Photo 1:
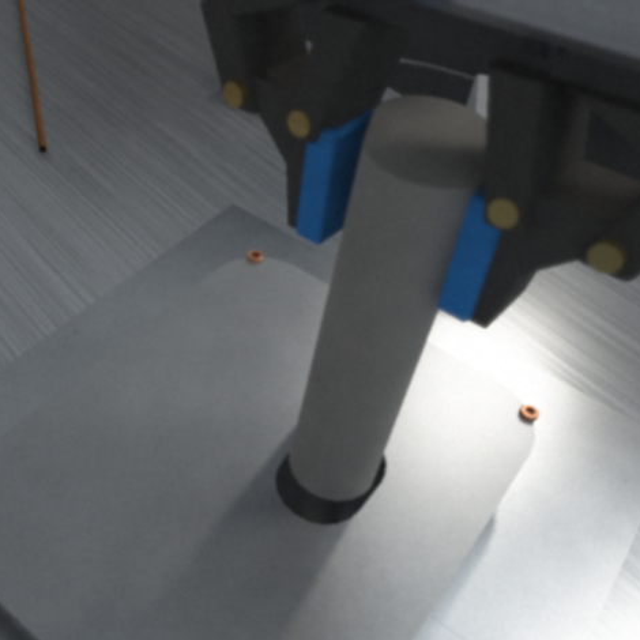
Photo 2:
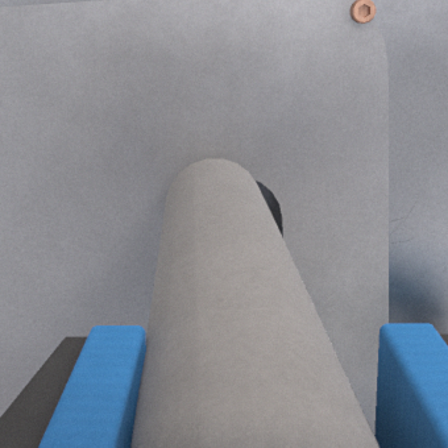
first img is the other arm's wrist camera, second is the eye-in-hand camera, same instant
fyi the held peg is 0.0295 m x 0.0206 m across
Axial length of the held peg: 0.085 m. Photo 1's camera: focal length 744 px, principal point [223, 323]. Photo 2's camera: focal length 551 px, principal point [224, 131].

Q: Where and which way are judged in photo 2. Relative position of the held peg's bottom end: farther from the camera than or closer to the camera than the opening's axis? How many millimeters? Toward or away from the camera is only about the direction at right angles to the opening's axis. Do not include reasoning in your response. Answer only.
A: 5.5 mm closer
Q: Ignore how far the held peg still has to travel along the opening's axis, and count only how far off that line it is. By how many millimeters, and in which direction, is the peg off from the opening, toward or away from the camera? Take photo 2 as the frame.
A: 5.5 mm toward the camera
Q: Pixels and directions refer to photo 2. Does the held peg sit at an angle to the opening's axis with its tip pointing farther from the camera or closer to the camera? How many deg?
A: 2° farther
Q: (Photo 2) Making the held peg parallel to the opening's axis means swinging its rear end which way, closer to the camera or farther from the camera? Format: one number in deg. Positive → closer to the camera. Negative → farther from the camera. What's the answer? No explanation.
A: -2
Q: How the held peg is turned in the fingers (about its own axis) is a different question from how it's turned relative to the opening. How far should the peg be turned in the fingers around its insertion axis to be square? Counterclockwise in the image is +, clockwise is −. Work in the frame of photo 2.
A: -25°
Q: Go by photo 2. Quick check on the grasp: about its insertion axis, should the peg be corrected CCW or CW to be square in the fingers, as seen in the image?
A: CW
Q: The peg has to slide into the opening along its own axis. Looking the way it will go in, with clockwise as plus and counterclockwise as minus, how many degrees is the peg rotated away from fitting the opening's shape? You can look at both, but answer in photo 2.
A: -22°
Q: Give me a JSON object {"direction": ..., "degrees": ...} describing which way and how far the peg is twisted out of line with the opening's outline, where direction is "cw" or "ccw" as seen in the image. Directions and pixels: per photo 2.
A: {"direction": "ccw", "degrees": 22}
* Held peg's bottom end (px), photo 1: [336, 448]
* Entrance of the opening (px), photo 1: [331, 470]
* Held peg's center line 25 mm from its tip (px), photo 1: [356, 380]
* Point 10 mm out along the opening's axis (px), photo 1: [338, 446]
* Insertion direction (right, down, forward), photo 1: [-0.06, 0.69, 0.72]
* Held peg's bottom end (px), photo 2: [222, 222]
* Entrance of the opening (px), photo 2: [235, 242]
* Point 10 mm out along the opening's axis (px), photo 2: [239, 261]
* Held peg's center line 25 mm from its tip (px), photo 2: [231, 270]
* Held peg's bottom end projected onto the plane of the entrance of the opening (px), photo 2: [222, 220]
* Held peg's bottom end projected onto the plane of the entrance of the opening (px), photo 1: [335, 451]
